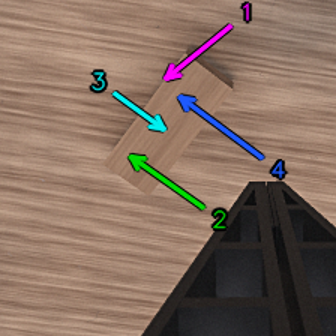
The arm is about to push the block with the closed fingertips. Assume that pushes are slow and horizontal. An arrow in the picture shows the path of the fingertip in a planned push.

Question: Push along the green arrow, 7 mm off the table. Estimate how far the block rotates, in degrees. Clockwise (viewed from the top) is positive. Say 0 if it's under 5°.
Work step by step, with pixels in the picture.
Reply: The push goes from (202, 207) to (131, 156).
In the picture, it goes mostly left.
The center of mass is at (168, 122).
The push's line passes below the center of mass.
Pushing left, below the center of mass, turns it clockwise.
Answer: 32
